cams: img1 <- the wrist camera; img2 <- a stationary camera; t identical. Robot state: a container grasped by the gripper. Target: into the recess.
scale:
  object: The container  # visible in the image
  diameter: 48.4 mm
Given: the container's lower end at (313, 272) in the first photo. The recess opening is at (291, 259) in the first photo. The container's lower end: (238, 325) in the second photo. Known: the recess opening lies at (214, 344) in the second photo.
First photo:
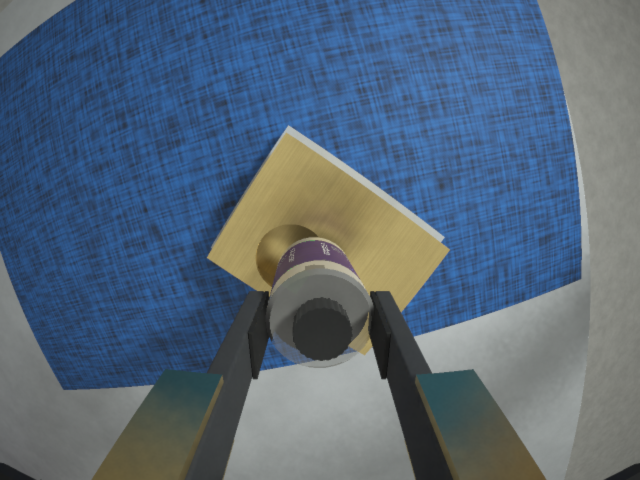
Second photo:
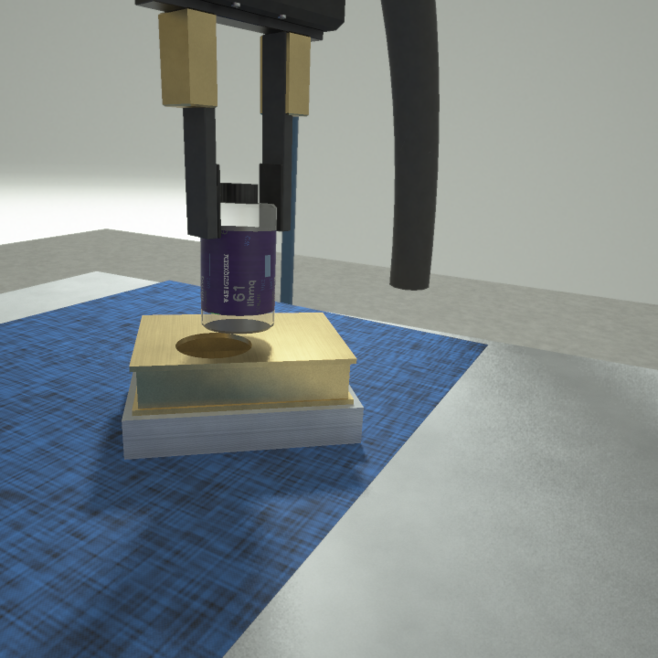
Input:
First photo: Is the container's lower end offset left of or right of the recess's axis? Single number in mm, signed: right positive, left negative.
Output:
16

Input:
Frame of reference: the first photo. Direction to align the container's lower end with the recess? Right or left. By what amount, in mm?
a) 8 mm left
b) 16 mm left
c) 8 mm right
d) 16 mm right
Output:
b

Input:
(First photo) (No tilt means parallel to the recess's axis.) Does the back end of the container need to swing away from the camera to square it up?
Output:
Yes

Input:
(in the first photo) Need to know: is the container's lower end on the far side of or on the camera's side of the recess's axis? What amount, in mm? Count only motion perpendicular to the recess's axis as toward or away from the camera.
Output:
Far side, 3 mm

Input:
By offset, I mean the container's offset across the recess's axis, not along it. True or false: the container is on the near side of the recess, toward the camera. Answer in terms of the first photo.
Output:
False

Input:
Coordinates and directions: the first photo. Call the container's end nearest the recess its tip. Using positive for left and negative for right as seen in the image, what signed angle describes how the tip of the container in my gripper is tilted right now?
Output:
3°

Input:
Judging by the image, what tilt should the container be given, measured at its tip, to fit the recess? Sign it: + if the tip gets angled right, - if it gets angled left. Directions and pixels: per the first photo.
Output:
3°

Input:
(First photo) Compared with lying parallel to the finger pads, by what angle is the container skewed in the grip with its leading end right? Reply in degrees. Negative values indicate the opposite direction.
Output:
-3
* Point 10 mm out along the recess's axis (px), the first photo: (290, 264)
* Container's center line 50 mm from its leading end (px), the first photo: (317, 299)
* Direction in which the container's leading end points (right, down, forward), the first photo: [-0.06, -0.18, 0.98]
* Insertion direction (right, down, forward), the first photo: [0.00, -0.24, 0.97]
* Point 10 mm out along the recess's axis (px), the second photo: (214, 330)
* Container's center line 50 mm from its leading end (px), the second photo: (238, 251)
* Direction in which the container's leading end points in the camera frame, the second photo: [-0.04, 0.97, 0.23]
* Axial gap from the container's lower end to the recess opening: 11 mm
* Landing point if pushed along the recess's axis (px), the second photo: (238, 341)
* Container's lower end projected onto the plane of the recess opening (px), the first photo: (314, 267)

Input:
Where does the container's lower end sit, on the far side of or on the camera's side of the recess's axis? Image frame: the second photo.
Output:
Far side

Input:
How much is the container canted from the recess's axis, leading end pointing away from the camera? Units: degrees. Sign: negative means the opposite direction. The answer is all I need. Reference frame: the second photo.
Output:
-5

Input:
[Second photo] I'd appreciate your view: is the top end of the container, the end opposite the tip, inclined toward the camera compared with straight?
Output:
No
